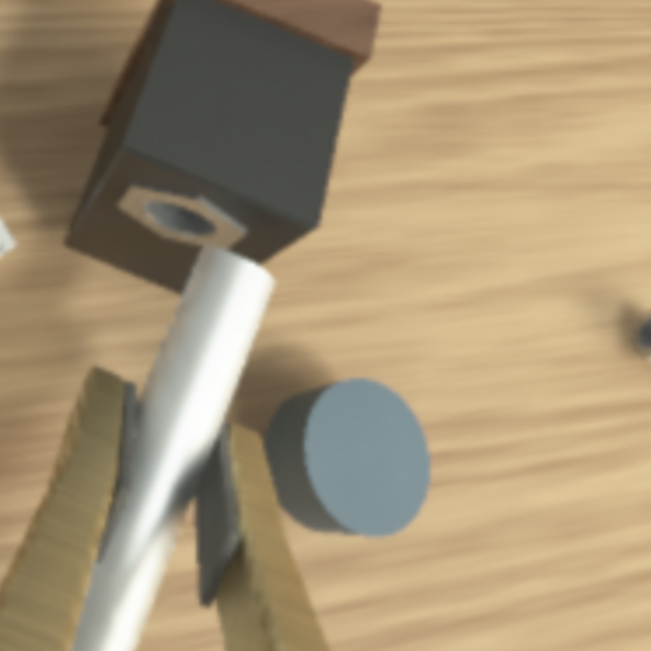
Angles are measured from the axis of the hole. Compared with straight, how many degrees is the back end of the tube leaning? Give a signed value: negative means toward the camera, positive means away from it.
+6.4°

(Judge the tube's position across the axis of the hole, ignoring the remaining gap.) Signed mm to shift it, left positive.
15 mm

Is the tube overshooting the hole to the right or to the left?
right

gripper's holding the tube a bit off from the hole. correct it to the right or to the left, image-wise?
to the left

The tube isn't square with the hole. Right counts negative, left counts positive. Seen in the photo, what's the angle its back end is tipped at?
7.4°

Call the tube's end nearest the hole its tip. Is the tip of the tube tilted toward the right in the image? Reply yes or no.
yes
